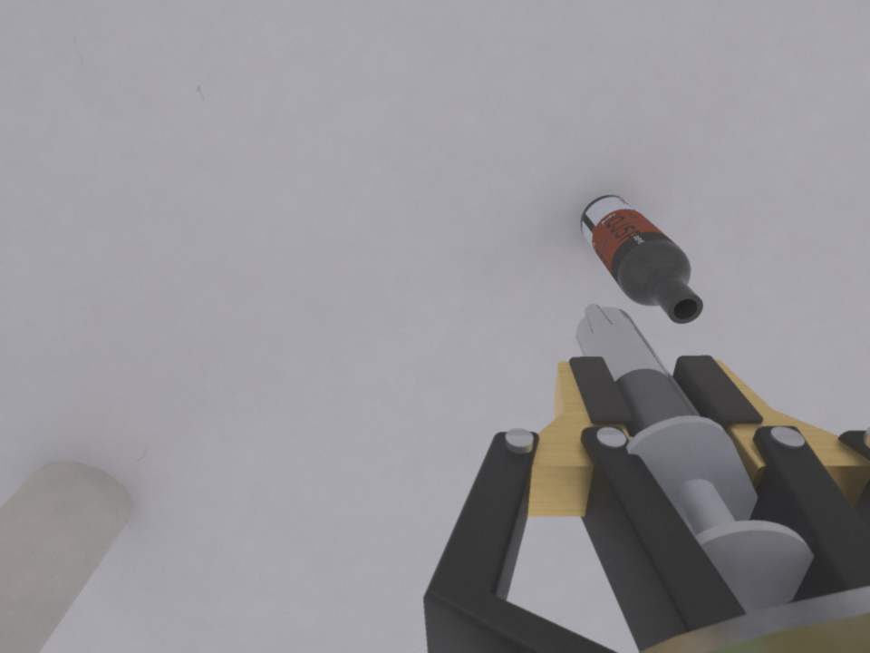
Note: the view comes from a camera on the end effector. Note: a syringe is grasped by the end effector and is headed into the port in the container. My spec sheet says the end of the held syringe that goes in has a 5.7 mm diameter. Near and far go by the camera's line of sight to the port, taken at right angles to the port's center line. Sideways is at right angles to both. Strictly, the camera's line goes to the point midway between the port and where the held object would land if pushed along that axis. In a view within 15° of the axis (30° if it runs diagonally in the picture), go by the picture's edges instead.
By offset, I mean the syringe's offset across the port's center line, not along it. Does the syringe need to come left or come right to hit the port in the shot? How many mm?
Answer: Right, 21.4 mm
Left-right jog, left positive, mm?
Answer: -21.4 mm
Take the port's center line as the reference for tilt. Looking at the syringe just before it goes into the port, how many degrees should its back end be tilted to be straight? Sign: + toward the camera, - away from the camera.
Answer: -3°
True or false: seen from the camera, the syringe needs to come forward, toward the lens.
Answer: False
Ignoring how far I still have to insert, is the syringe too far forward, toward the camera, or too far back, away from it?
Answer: It's too far forward.
